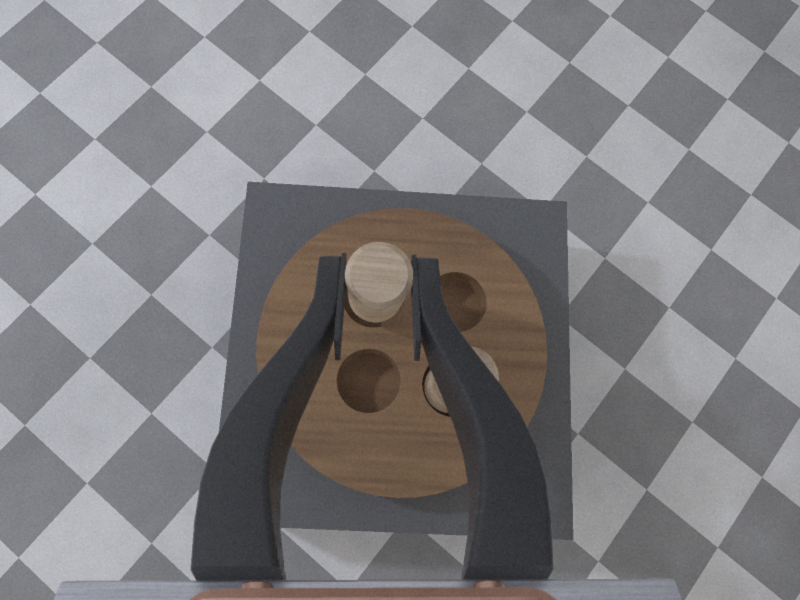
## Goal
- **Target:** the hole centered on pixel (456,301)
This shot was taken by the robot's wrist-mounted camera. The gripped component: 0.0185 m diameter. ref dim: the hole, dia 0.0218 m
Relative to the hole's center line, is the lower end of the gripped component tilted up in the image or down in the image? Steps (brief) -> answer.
Lower end at [375, 295]
30 mm back along its center line: [378, 281]
If it were straight, that would be at [375, 272]
The difference has a component of 9.3 px down in the image
At about 3.33 px/mm, that's 9.3 / 3.33 = 2.8 mm
Its top leans asin(2.8 / 30) = 5° that way, so its lower end points up in the image
Answer: up

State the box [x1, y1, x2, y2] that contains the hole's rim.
[425, 272, 486, 332]

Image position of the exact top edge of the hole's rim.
[455, 272]

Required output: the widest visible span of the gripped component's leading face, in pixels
45

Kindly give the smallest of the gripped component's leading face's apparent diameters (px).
44

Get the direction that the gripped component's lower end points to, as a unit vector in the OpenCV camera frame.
[-0.07, 0.13, 0.99]

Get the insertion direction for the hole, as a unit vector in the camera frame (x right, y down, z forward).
[-0.05, 0.22, 0.97]

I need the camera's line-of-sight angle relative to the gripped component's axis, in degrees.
8

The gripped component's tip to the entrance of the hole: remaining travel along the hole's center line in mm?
Can't tell exactly when looking along the axis: probably 0 to 21 mm. A look from the side would settle it.

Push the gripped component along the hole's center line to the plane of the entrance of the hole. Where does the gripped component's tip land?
[375, 299]
